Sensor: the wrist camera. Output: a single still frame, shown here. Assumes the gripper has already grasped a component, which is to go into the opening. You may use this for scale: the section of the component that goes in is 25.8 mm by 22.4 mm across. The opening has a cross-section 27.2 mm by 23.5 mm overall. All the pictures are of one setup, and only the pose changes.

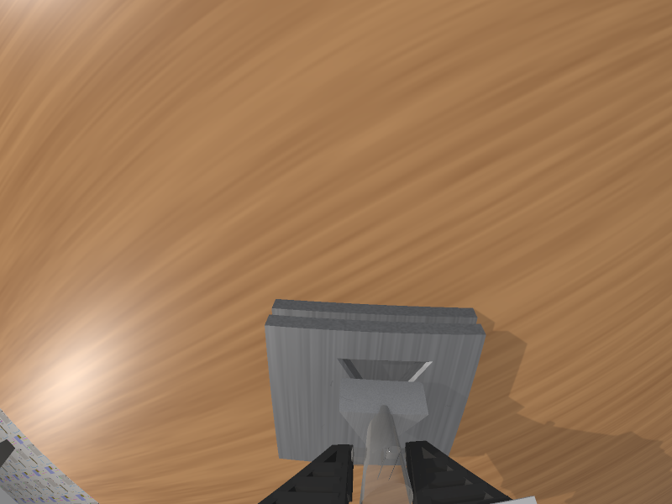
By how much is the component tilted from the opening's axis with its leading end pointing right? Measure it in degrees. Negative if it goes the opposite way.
-1
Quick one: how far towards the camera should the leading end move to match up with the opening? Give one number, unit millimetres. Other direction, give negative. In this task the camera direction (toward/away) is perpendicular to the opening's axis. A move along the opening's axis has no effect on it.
1.7
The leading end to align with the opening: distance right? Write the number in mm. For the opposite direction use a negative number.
1.6
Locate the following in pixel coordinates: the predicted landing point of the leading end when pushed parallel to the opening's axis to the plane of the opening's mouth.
(377, 385)
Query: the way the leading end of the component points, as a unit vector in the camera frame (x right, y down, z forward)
[0.01, -0.48, 0.88]

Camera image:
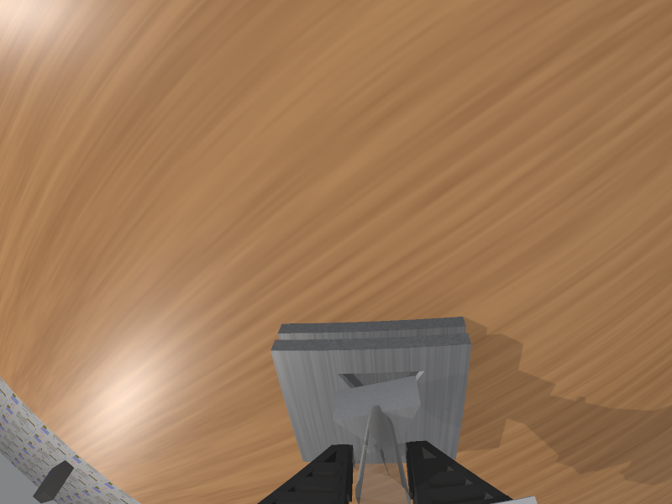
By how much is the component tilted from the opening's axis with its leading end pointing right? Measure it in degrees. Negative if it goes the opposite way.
-3
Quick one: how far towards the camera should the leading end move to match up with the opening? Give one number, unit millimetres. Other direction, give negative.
-8.0
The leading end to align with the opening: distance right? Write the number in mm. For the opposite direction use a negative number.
0.4
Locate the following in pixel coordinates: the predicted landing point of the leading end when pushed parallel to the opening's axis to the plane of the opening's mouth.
(381, 374)
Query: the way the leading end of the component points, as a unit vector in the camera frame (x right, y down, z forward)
[0.04, -0.38, 0.92]

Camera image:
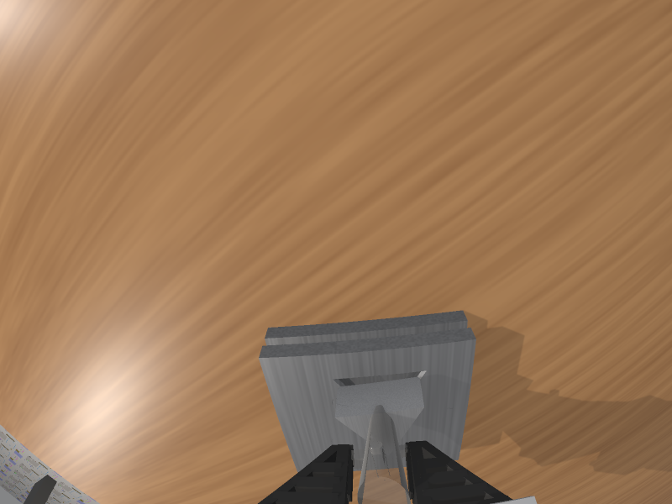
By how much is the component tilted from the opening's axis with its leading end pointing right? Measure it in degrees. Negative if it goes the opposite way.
2
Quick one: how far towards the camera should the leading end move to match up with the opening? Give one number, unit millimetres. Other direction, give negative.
-2.8
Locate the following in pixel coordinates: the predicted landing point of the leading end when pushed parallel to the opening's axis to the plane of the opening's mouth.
(380, 388)
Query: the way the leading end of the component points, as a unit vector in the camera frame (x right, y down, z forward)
[0.05, -0.42, 0.91]

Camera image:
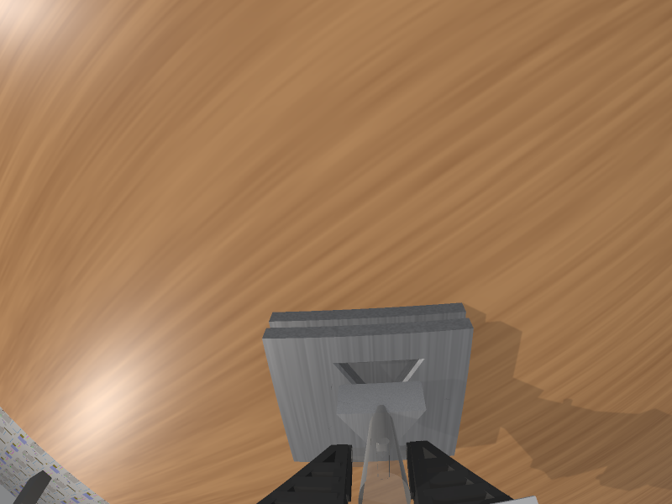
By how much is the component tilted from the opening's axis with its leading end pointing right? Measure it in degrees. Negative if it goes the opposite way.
0
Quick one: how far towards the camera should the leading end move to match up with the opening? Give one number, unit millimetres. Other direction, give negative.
0.0
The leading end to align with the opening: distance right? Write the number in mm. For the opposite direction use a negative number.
0.0
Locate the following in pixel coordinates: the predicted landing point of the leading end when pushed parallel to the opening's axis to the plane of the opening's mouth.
(379, 380)
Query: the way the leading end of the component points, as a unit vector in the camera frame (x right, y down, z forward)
[0.04, -0.38, 0.92]

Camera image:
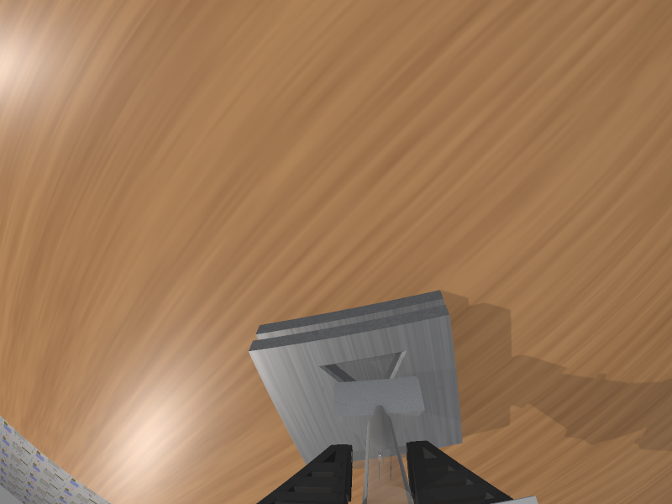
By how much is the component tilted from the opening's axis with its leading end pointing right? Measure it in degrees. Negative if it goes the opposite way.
-3
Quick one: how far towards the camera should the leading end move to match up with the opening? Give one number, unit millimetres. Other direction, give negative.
-3.3
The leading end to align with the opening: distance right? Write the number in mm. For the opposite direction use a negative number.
-2.9
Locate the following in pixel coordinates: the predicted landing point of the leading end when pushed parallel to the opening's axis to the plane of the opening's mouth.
(375, 370)
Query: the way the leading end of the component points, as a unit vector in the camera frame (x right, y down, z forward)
[-0.02, -0.51, 0.86]

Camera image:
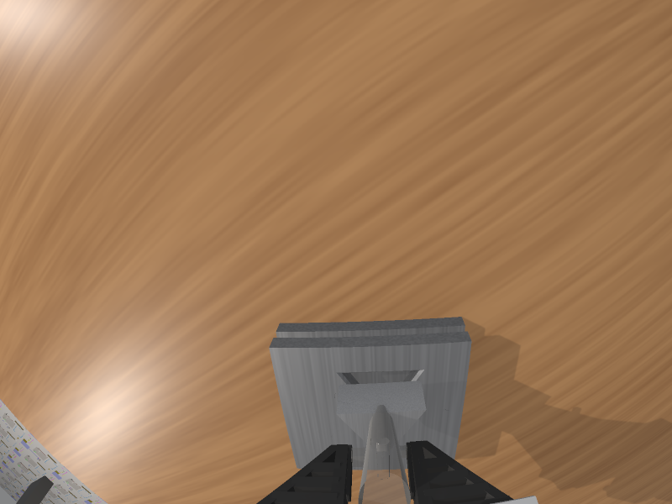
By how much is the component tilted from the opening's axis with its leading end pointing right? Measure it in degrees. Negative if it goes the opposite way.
-1
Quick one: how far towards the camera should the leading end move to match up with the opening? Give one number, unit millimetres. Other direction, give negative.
-5.9
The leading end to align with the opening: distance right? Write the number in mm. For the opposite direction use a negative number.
0.2
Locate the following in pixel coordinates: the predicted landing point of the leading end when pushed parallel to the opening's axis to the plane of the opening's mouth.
(380, 378)
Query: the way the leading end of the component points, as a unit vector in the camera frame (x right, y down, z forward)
[0.04, -0.38, 0.92]
